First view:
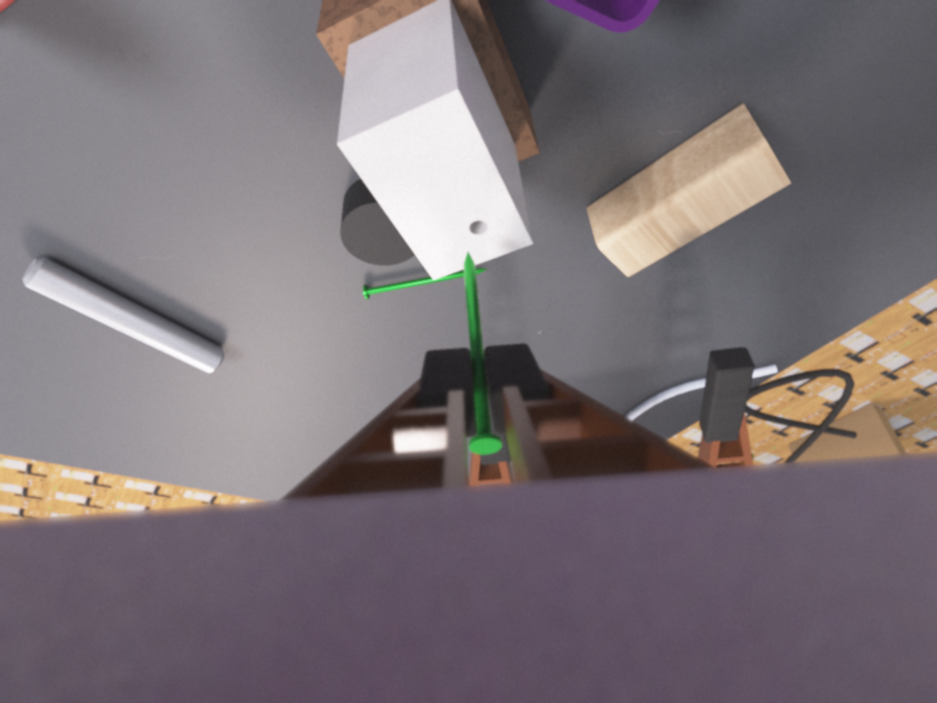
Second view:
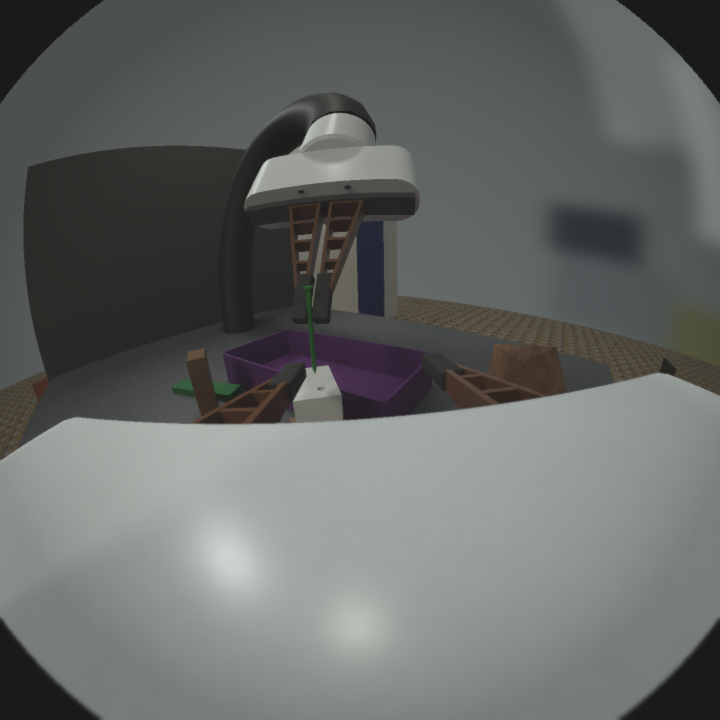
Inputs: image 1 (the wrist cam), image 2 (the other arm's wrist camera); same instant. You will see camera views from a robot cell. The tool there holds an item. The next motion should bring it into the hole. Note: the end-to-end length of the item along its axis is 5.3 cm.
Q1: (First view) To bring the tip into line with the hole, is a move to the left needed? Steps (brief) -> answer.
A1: Tip at [467, 251], hole at [478, 227]
Gap along the axis ≈ 9.3 mm
Pushed straight in, it lands at [465, 225]
Its miss has a component of 12.4 px to the left
Scale that way ≈ 3.98 px/mm
Offset = 12.4 / 3.98 = 3.1 mm
Answer: No
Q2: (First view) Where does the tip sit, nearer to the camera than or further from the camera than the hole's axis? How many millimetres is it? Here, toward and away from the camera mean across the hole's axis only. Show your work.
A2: The first view: tip at [467, 251], hole at [478, 227]
The second view: tip at [315, 374], hole at [320, 388]
Let g be the gap along the axis, d the offset away from the first view's camera, and s the offset to the right in the first view
s ≈ -3.1 mm
In the first view it looks 5.4 mm out along the axis: 0.66 g + 0.75 d + 0.01 s = 5.4
In the second view it looks 9.1 mm out along the axis: 0.89 g - 0.44 d - 0.11 s = 9.1
Solving: g = 9.4 mm, d = -1.0 mm
Answer: Nearer, 1.0 mm
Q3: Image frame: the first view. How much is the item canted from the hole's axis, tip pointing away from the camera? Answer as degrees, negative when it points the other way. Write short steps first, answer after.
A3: Tip at [467, 251]
50 mm back along its center line: [484, 432]
If it were straight, that would be at [483, 432]
The difference has a component of 0.1 px further from the camera
At about 2.61 px/mm, that's 0.1 / 2.61 = 0.0 mm
Its tail end leans asin(0.0 / 50) = 0° that way
Answer: 0
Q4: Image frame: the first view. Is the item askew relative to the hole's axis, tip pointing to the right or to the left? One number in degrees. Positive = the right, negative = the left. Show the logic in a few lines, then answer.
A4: Tip at [467, 251]
50 mm back along its center line: [484, 432]
If it were straight, that would be at [483, 432]
The difference has a component of 0.5 px to the right
At about 5.2 px/mm, that's 0.5 / 5.2 = 0.1 mm
Its tail end leans asin(0.1 / 50) = 0° that way
Answer: 0
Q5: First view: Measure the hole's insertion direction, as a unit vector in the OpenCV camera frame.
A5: [-0.06, -0.79, 0.61]
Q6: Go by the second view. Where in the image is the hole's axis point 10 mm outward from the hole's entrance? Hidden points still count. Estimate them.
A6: [319, 373]
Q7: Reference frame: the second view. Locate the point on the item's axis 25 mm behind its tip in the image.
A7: [311, 334]
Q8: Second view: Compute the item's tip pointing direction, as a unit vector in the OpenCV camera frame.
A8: [0.02, 0.93, 0.37]
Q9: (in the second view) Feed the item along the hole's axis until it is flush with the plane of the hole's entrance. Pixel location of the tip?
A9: [316, 387]
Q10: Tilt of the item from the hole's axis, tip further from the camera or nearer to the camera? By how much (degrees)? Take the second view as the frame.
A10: 0°
